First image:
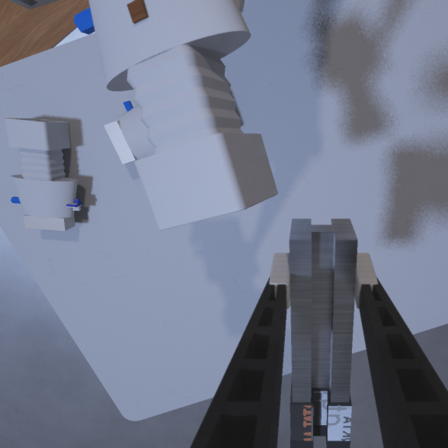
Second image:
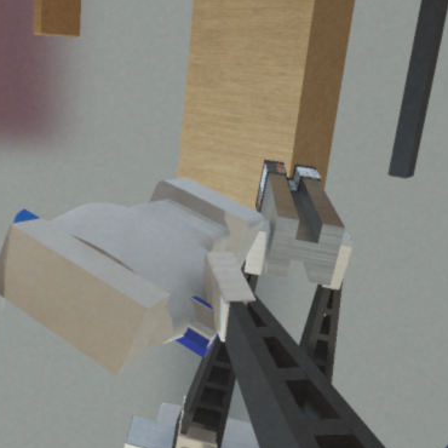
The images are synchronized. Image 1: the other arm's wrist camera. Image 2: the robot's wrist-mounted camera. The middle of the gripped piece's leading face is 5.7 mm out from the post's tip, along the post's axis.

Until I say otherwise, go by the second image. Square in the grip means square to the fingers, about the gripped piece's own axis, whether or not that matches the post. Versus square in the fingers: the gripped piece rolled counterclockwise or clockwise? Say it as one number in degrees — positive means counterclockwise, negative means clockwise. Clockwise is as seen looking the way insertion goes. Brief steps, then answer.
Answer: Across its leading end, its midline runs from (165, 215) to (246, 257)
Square in the fingers, that would run from (161, 234) to (250, 238)
So it's rolled about 25° clockwise
So: -25
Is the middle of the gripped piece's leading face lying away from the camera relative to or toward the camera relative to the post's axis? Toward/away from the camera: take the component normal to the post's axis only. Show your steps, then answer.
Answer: The second image: leading end at (204, 236), post at (304, 251)
The first image: leading end at (223, 211), post at (322, 228)
Let g be the gap along the axis, d the offset away from the second image's camera, and s the offset to the right in the second image
s ≈ -32.1 mm
In the second image it looks -12.7 mm out along the axis: 0.37 g + 0.91 d + 0.2 s = -12.7
In the first image it looks 5.3 mm out along the axis: 0.94 g - 0.32 d + 0.09 s = 5.3
Solving: g = 5.6 mm, d = -9.2 mm
So: Toward
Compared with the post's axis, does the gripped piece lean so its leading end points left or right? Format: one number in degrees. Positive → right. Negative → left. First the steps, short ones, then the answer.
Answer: Leading end at (204, 236)
50 mm back along its center line: (146, 260)
If it were straight, that would be at (192, 300)
The difference has a component of 42.5 px left
At about 3.85 px/mm, that's 42.5 / 3.85 = 11.0 mm
Its rear end leans asin(11.0 / 50) = 13° that way, so its leading end points right
So: 13
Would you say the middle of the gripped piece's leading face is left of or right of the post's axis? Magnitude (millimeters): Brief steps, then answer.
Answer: Leading end at (204, 236), post at (304, 251)
Gap along the axis ≈ 5.7 mm
Pushed straight on, it lands at (205, 230)
Its miss has a component of 97.3 px left
Scale that way ≈ 3.03 px/mm
Offset = 97.3 / 3.03 = 32.1 mm
So: 32.1 mm left
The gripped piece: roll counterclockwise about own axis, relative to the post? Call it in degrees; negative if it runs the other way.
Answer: -14
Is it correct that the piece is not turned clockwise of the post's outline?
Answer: No
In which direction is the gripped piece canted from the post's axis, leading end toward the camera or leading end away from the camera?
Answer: Away
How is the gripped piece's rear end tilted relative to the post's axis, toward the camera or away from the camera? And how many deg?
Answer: 12 deg toward
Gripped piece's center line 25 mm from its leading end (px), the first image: (199, 137)
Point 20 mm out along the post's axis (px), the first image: (323, 169)
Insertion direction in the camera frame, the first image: [0.00, 0.94, 0.34]
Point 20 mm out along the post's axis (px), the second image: (311, 274)
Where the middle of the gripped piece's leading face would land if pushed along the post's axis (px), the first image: (224, 227)
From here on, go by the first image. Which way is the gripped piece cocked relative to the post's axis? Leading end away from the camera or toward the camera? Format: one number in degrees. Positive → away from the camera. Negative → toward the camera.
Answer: -11
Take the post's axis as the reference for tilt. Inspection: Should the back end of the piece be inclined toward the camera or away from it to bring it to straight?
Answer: The back end should be inclined 11° toward the camera.
